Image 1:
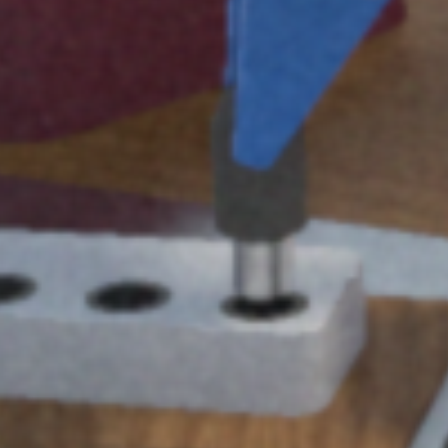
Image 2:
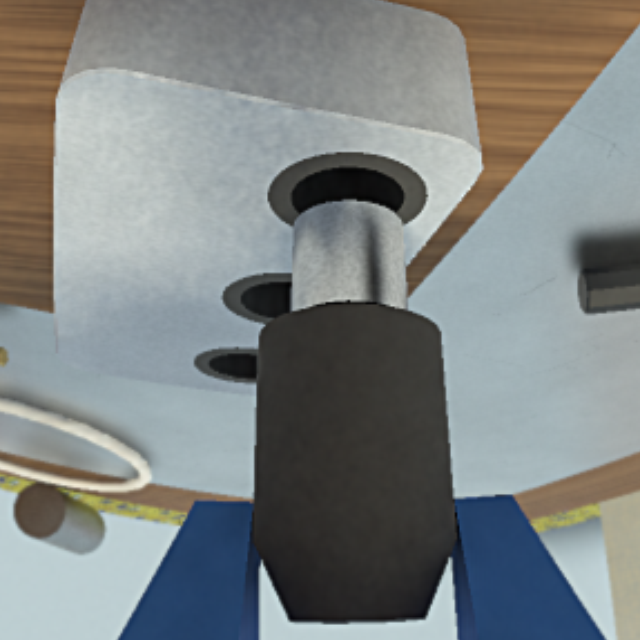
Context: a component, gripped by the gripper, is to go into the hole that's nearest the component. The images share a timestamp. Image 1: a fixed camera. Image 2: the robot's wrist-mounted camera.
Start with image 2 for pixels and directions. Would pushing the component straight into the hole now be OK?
Yes. It's lined up and straight, so guide it straight in.
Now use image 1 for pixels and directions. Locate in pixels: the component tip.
(264, 294)
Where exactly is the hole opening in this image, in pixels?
(264, 305)
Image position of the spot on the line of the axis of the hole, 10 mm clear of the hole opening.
(262, 255)
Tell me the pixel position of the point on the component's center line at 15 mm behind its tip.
(261, 219)
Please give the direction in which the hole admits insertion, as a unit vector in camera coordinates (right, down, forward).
[0.08, 0.90, 0.44]
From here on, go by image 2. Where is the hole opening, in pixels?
(347, 198)
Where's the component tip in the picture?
(347, 215)
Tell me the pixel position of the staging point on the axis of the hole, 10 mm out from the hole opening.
(349, 284)
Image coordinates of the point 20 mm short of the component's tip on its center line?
(351, 400)
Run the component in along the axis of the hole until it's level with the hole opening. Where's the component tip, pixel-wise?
(347, 198)
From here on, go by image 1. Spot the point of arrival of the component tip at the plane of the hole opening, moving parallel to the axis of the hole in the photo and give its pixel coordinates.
(264, 305)
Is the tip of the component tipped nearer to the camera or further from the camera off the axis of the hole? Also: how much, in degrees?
0 degrees
